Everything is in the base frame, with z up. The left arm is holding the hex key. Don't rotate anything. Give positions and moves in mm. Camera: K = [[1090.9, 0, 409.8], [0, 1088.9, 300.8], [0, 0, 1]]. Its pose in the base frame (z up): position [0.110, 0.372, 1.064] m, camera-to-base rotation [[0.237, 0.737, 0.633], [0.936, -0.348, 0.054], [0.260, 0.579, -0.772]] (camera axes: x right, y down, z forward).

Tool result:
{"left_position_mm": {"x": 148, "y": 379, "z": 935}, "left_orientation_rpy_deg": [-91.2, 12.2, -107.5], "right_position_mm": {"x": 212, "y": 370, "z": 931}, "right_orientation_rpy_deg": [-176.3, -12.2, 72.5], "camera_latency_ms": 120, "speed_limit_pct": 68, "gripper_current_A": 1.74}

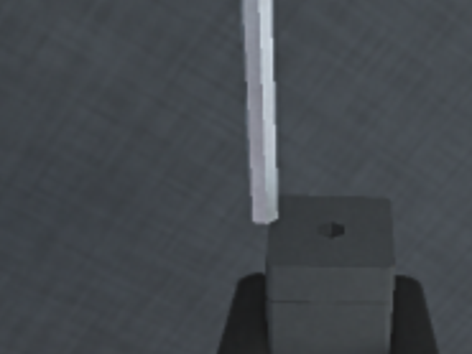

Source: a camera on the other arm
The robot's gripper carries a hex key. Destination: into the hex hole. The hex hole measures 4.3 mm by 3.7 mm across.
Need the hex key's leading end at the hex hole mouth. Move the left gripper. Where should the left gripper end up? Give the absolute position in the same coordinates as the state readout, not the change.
{"x": 153, "y": 387, "z": 936}

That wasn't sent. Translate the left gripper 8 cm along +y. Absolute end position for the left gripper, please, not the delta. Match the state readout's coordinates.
{"x": 148, "y": 459, "z": 935}

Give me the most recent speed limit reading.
68%
